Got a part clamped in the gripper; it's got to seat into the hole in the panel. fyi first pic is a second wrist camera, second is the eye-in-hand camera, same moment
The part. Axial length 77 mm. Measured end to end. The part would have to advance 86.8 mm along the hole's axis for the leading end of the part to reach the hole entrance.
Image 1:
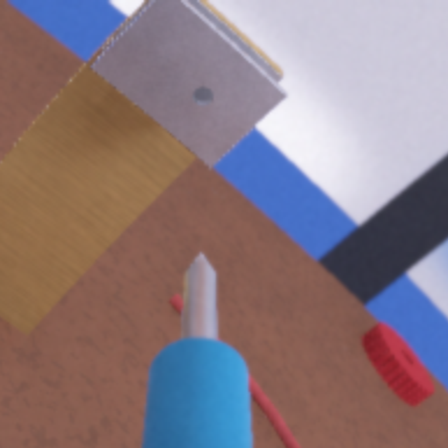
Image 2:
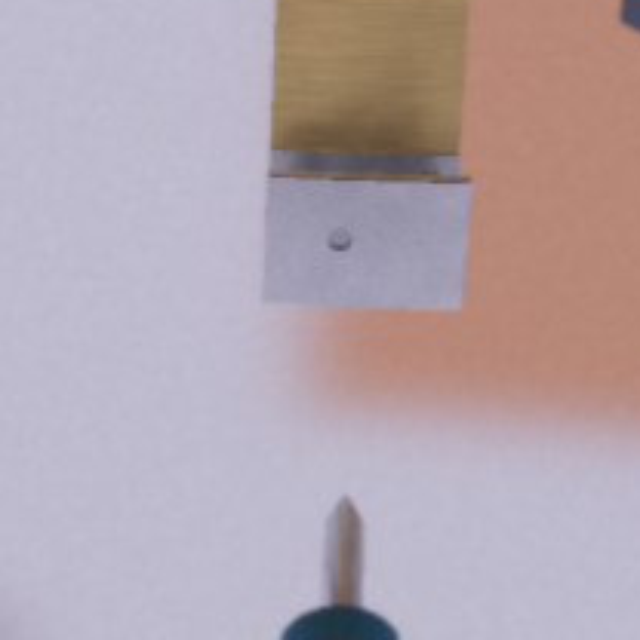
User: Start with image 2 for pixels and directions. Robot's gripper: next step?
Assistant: Swing the part's rear end 2° away from the viewer, pivoting on its tip. Shift the part 1 mm to the right. Then slide it straight in.
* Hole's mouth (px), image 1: (203, 96)
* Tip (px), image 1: (200, 255)
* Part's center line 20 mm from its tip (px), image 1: (199, 337)
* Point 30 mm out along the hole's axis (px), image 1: (201, 133)
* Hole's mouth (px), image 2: (339, 240)
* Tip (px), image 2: (345, 496)
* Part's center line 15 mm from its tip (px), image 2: (342, 571)
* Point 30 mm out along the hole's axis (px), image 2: (342, 301)
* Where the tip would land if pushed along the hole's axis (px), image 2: (336, 242)
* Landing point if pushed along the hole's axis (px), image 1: (206, 96)
